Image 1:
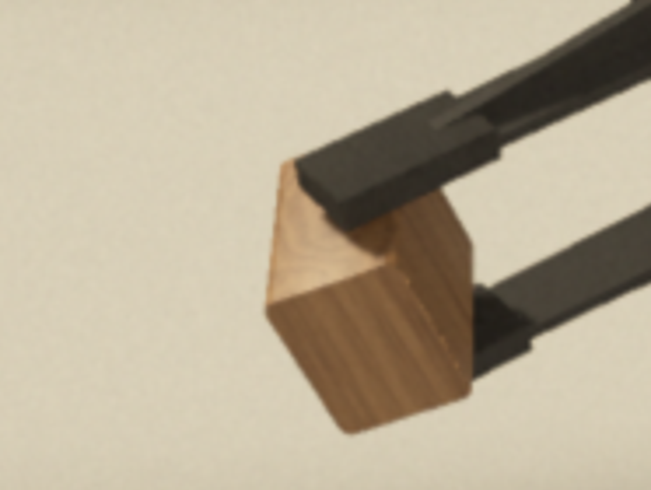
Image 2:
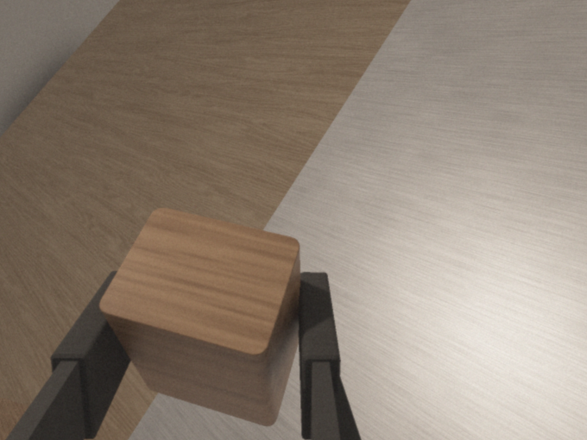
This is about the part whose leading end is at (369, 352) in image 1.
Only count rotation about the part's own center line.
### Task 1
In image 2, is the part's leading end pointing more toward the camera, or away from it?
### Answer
Away
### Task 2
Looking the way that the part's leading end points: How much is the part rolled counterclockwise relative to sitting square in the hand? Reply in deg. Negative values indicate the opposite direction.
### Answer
-16
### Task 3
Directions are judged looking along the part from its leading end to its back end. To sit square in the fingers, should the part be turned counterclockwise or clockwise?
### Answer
Clockwise
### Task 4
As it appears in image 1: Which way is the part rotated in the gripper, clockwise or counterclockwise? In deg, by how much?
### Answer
Counterclockwise, 16°
